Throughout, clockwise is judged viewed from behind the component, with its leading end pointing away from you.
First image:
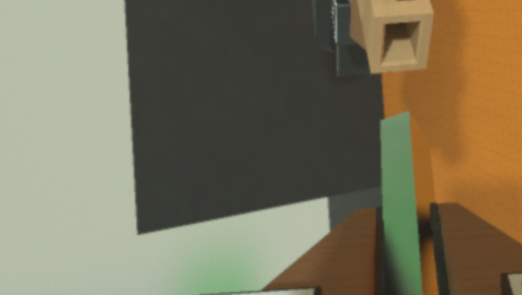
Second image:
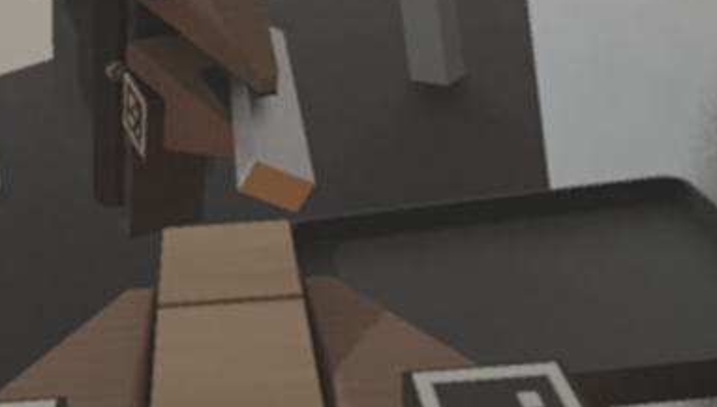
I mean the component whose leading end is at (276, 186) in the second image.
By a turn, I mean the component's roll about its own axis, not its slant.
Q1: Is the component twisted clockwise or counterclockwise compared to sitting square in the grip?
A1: Counterclockwise
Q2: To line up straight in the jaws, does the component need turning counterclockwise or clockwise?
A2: Clockwise
